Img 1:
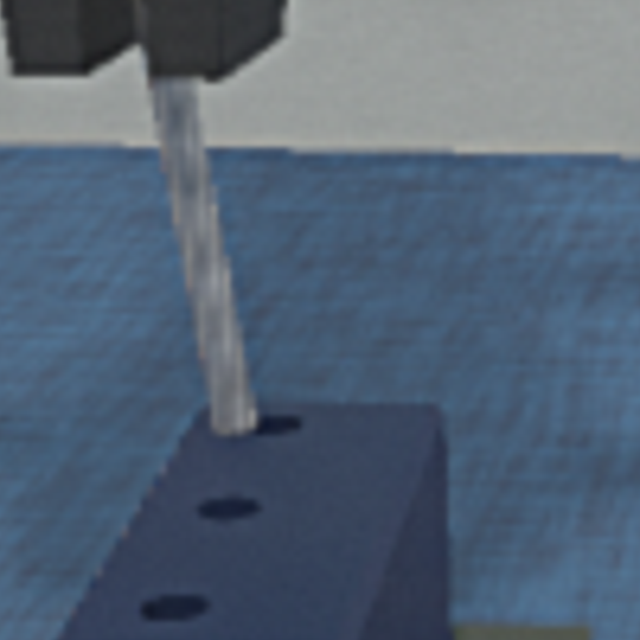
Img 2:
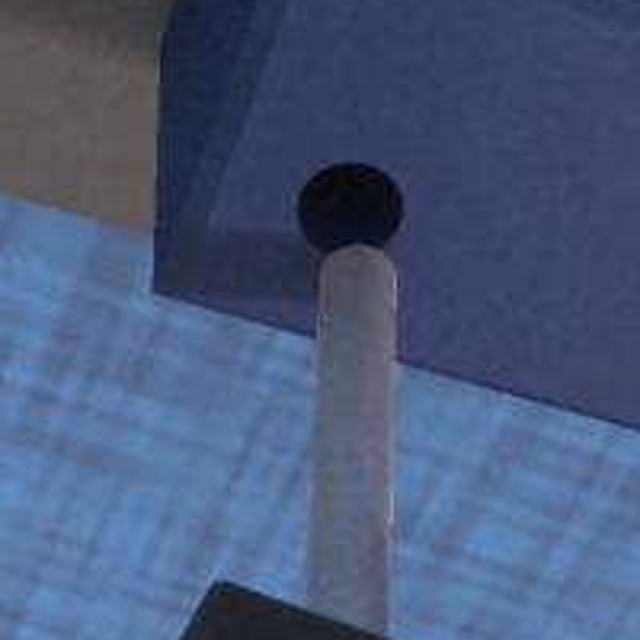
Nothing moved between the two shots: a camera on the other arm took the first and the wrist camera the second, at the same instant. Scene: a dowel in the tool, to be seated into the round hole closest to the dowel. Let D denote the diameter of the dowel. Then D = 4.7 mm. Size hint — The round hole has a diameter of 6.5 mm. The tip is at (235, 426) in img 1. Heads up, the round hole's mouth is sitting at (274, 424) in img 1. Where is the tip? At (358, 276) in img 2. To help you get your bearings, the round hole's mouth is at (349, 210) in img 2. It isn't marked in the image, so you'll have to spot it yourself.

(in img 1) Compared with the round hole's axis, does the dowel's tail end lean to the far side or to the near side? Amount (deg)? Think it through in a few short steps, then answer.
If it were straight, the dowel would be seen about 71° from end-on
It's seen about 73° from end-on
Its tail end leans 73 - 71 = 2° to the far side, so its tip points to the near side
So: far side, 2°
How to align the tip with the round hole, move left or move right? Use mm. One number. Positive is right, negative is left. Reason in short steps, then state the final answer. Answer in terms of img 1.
Tip at (235, 426), round hole at (274, 424)
Gap along the axis ≈ 0.5 mm
Pushed straight in, it lands at (235, 430)
Its miss has a component of 38.9 px left
Scale that way ≈ 9.2 px/mm
Offset = 38.9 / 9.2 = 4.2 mm
So: 4.2
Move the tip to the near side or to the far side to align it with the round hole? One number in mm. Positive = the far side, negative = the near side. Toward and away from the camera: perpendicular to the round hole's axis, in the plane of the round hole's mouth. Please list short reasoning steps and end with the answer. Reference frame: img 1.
Img 1: tip at (235, 426), round hole at (274, 424)
Img 2: tip at (358, 276), round hole at (349, 210)
Let g be the gap along the axis, d the offset away from img 1's camera, and s the offset to the right in img 1
s ≈ -4.2 mm
In img 1 it looks 0.0 mm out along the axis: 0.94 g + 0.33 d = 0.0
In img 2 it looks 0.2 mm across the axis (right is positive): -0.98 d + 0.2 s = 0.2
Solving: g = 0.4 mm, d = -1.1 mm
So: 1.1
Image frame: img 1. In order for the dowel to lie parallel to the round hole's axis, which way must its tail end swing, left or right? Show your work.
Tip at (235, 426)
30 mm back along its center line: (185, 162)
If it were straight, that would be at (220, 161)
The difference has a component of 34.7 px left
At about 9.51 px/mm, that's 34.7 / 9.51 = 3.6 mm
Its tail end leans asin(3.6 / 30) = 7° that way, so its tip points right
So: right
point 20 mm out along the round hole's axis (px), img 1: (264, 250)
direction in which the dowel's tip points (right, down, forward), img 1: [0.13, 0.95, 0.28]
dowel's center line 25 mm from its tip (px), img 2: (347, 560)
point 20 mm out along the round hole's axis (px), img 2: (362, 398)
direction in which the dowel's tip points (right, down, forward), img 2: [0.05, -0.76, 0.65]
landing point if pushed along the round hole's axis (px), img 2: (358, 272)
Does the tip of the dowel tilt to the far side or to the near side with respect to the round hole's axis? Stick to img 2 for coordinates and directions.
near side
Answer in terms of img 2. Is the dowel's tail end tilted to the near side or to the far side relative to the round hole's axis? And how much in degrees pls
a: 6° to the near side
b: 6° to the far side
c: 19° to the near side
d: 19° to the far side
b
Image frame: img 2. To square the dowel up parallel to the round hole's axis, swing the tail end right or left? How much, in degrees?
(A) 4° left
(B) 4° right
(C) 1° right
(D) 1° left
B
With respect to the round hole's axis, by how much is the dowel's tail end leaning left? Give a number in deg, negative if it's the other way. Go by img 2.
4
